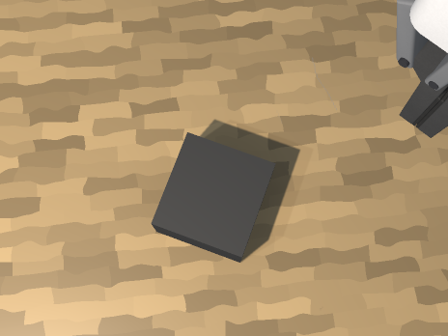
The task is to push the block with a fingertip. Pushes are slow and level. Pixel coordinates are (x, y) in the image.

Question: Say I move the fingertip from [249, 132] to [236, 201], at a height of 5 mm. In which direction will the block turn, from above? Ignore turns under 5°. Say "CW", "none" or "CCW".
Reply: CW
